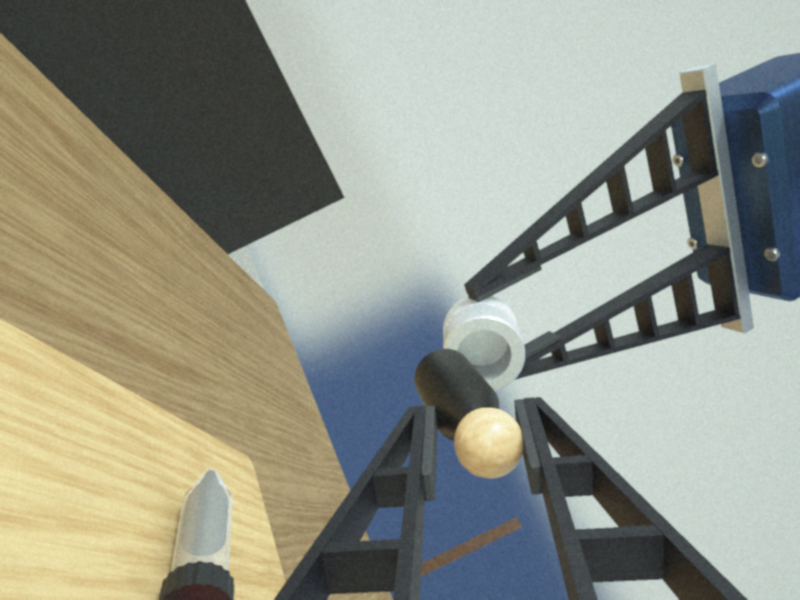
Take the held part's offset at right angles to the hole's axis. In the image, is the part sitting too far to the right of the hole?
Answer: No
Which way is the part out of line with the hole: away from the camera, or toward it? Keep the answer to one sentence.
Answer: It is out of line toward the camera.
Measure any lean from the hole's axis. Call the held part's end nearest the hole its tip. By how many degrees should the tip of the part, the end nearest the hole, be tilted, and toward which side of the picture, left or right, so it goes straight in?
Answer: 14.8° to the right
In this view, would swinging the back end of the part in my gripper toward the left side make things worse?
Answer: No
